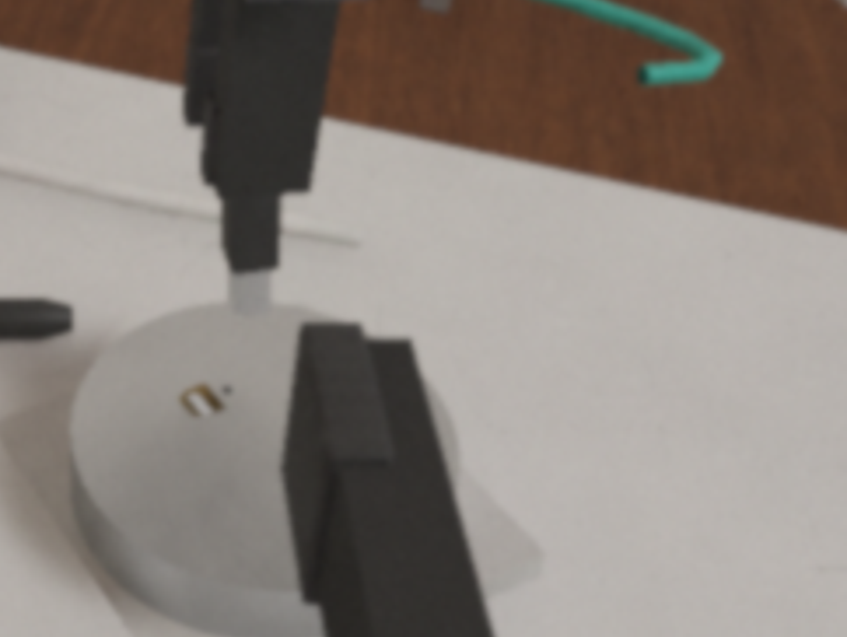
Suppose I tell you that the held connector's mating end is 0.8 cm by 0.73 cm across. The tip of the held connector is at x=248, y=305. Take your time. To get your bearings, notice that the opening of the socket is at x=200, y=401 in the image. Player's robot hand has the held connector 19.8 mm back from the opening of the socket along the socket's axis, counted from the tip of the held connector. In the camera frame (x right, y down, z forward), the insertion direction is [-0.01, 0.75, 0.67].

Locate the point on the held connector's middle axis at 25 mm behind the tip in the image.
x=250, y=202

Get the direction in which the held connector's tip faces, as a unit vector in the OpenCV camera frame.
[0.06, 0.82, 0.57]

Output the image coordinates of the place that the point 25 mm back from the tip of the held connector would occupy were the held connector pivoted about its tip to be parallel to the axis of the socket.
x=260, y=211

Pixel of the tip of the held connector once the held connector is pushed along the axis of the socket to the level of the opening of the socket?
x=239, y=373

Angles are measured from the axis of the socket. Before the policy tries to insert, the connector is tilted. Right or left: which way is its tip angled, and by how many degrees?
Right, 4.7 degrees

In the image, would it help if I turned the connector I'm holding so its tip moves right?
No

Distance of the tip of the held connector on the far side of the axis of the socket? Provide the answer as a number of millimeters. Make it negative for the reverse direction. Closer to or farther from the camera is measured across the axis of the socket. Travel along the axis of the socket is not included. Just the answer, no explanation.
9.4

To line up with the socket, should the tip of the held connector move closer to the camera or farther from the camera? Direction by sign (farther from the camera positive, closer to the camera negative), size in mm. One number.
-9.4

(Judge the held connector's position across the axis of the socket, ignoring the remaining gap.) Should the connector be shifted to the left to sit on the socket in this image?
Yes

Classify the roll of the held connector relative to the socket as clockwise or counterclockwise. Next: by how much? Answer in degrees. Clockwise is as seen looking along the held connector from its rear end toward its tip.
Hard to tell from this view: probably between 35.0 deg clockwise and 5.0 deg clockwise. I'd look again from closer, or from another side.

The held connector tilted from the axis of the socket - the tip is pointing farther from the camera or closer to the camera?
Closer

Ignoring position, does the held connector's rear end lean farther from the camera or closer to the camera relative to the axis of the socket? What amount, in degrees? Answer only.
Farther, 5.9 deg
